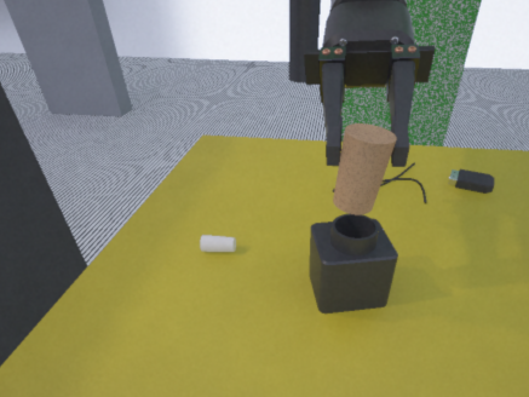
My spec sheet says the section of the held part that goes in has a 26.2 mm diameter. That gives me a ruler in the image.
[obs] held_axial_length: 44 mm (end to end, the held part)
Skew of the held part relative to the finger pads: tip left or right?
Left
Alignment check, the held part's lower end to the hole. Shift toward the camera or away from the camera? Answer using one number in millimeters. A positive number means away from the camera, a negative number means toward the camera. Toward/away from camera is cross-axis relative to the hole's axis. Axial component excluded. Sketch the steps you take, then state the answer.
Tip at (352, 203), hole at (355, 226)
Gap along the axis ≈ 21.5 mm
Pushed straight in, it lands at (349, 232)
Its miss has a component of 6.6 px toward the camera
Scale that way ≈ 0.87 px/mm
Offset = 6.6 / 0.87 = 7.6 mm
So: 7.6
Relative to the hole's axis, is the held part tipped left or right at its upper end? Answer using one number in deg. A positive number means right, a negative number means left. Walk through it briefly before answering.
Tip at (352, 203)
30 mm back along its center line: (364, 157)
If it were straight, that would be at (358, 157)
The difference has a component of 6.3 px right
At about 1.81 px/mm, that's 6.3 / 1.81 = 3.5 mm
Its upper end leans asin(3.5 / 30) = 7° that way, so its tip points left
So: 7
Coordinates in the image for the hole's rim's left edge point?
(334, 223)
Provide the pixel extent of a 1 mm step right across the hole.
1.5
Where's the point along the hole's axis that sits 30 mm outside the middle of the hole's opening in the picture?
(360, 185)
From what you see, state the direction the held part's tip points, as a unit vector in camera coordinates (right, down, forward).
[-0.12, 0.77, 0.62]
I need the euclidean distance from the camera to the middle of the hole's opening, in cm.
24.0 cm
